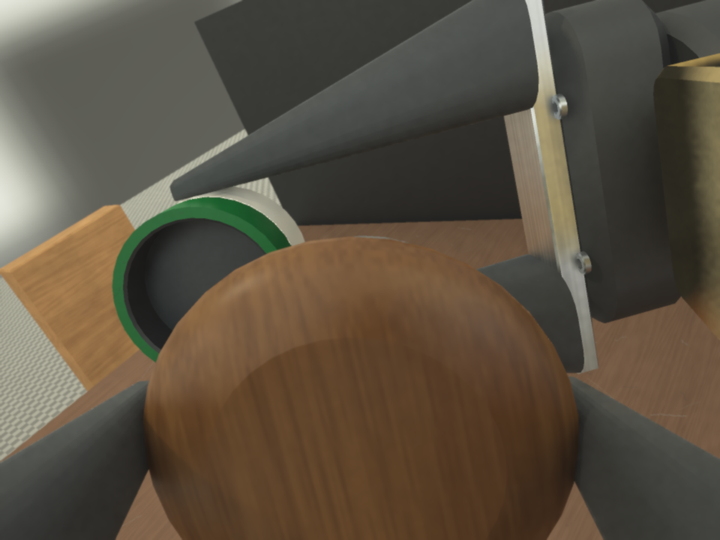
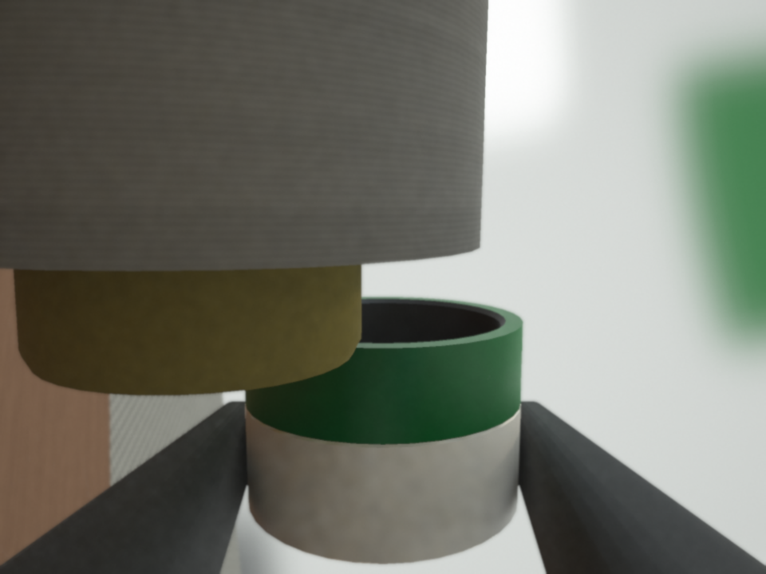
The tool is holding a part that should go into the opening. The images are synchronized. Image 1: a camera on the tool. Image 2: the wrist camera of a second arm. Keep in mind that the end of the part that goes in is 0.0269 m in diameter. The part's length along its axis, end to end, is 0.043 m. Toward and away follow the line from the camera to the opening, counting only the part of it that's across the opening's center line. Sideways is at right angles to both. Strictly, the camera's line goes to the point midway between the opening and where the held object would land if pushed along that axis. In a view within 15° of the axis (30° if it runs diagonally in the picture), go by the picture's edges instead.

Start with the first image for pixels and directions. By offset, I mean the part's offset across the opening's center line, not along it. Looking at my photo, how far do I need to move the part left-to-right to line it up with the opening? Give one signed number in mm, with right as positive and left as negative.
-33 mm
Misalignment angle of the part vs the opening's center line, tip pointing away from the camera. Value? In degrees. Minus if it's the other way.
1
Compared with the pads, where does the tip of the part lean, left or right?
Right
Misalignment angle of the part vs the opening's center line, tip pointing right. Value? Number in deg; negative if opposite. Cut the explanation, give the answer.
0
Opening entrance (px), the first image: (202, 297)
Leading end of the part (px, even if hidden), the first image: (367, 341)
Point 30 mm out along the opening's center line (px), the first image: (142, 364)
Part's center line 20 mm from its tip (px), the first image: (363, 390)
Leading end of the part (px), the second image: (201, 350)
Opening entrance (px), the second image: (383, 316)
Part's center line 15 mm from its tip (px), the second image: (197, 169)
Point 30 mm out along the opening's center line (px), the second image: (383, 77)
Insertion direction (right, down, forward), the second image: [0.00, 0.99, 0.13]
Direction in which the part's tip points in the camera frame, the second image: [-0.02, 0.99, 0.14]
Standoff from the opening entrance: 3 mm
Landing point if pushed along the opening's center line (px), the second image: (202, 379)
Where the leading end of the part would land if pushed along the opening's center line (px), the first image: (368, 336)
